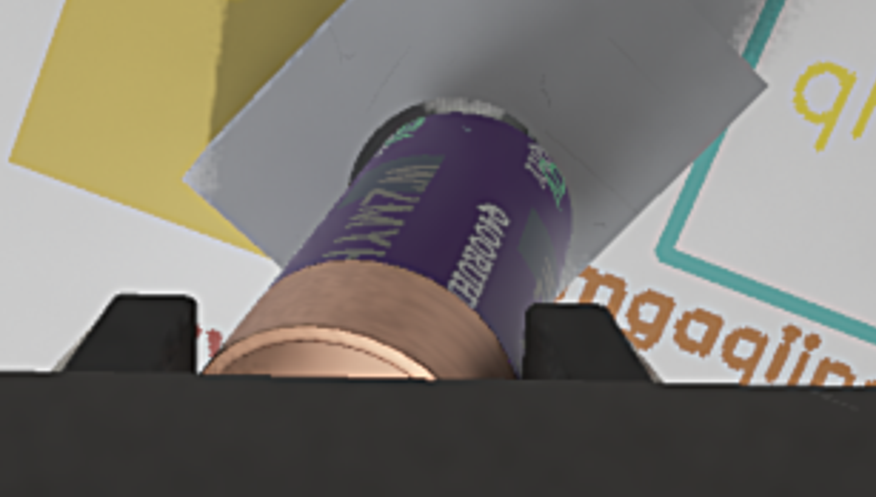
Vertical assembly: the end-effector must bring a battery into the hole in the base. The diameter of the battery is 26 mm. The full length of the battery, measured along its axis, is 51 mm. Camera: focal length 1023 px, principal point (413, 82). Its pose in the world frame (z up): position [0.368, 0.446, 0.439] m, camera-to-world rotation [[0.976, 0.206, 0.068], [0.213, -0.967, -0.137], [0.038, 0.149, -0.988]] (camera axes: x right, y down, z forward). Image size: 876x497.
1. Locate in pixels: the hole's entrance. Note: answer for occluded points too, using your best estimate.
(451, 201)
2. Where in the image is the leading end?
(465, 212)
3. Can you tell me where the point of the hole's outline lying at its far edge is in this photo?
(480, 296)
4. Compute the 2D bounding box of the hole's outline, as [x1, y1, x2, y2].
[347, 98, 554, 300]
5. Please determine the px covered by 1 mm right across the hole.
7.9
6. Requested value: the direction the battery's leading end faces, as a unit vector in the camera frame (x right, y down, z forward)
[0.25, -0.29, 0.92]
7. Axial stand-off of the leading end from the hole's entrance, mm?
5.3 mm
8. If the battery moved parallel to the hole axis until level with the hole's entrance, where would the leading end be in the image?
(462, 200)
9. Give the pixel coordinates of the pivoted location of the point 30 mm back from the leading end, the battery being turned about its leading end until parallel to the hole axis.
(494, 300)
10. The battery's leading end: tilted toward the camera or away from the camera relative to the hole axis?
toward
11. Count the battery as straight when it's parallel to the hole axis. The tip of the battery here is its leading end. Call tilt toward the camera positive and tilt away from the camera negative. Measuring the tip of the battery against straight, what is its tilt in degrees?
+4°
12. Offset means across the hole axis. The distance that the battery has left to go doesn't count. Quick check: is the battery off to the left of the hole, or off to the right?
It's off to the right.
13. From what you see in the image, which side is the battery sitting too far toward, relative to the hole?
The right
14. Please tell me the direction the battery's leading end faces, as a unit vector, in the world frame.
[0.25, 0.21, -0.95]
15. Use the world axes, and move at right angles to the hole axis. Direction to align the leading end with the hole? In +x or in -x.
-x
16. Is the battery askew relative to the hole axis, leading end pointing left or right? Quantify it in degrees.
right, 19°
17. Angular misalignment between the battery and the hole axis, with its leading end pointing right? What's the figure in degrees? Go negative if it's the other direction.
19
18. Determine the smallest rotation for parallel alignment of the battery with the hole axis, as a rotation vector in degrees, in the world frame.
[-12, 14, 0]
